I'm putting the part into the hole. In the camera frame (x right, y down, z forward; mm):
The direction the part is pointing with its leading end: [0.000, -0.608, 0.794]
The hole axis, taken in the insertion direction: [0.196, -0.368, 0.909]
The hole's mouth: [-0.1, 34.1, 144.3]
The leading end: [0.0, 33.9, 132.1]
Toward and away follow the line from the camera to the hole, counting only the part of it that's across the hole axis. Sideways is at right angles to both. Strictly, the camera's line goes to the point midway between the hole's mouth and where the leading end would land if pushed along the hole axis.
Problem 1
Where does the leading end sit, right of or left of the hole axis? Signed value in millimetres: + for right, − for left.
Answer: 1.0
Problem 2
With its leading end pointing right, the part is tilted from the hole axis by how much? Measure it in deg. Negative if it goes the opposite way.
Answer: -15
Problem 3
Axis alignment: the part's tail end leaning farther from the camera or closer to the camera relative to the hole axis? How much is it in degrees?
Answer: farther, 12°
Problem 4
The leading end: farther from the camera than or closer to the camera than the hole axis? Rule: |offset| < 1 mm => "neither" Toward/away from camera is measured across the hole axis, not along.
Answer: closer
